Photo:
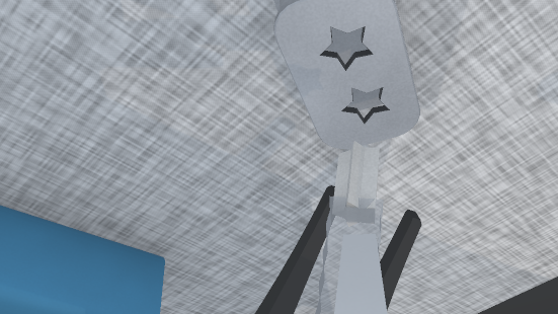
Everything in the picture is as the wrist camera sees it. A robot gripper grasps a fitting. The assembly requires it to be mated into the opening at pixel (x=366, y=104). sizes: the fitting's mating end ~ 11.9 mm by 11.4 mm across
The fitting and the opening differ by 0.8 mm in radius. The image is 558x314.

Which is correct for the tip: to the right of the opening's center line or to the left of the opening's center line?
Left

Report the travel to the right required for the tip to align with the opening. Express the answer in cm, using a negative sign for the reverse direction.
0.3

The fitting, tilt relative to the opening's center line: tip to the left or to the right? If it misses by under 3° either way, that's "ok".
Right

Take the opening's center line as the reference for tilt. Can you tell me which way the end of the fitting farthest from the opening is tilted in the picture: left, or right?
Left

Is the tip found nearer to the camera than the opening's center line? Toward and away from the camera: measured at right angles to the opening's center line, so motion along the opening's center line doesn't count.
Yes

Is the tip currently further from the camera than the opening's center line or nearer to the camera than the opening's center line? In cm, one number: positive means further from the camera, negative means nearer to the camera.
-0.7

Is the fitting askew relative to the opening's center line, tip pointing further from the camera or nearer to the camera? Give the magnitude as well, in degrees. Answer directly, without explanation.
3° nearer

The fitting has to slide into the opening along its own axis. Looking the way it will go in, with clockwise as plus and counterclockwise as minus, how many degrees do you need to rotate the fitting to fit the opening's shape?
-15°

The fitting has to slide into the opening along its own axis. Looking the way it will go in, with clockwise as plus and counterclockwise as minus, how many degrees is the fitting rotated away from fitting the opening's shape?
+15°
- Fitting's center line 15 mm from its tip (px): (357, 198)
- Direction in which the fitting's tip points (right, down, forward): [0.08, -0.87, 0.48]
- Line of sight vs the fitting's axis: 50°
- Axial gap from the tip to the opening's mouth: 2.8 cm
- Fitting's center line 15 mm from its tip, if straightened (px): (366, 195)
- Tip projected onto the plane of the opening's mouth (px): (352, 88)
